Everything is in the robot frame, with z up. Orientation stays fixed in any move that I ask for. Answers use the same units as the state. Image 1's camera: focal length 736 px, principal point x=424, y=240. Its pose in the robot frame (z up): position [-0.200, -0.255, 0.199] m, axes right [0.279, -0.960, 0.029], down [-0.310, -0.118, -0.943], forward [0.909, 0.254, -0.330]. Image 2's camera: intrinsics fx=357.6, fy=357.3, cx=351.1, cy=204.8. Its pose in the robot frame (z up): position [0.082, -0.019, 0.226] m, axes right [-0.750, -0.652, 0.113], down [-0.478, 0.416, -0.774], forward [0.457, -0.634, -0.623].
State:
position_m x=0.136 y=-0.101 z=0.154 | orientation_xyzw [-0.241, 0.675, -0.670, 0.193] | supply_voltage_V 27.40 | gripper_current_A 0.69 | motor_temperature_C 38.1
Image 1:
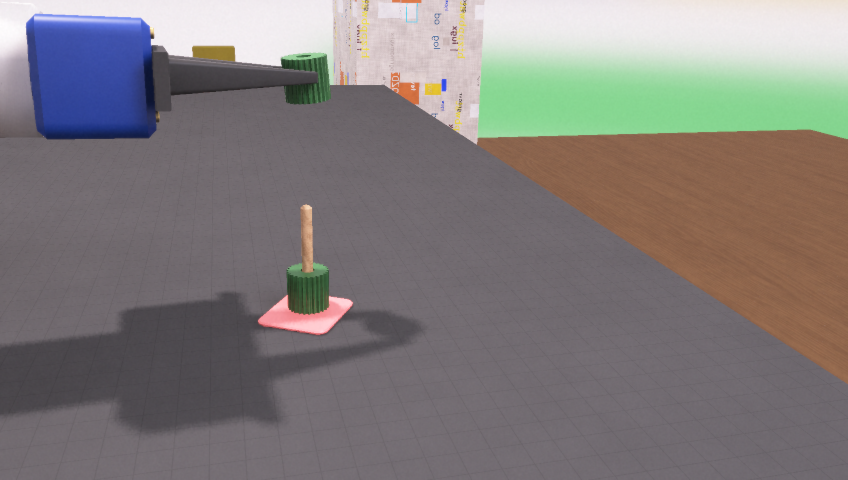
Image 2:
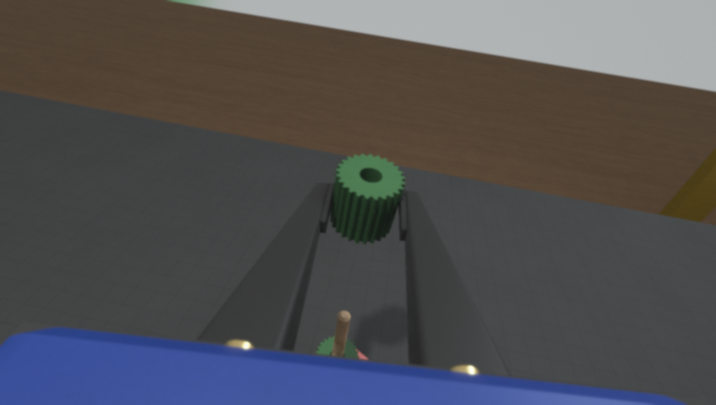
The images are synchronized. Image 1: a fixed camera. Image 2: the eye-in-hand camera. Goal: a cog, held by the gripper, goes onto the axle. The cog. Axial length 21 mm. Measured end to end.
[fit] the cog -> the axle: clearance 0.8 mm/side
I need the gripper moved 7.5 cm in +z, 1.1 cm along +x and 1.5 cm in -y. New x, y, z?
x=0.147 y=-0.116 z=0.229
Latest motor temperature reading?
38.1 C
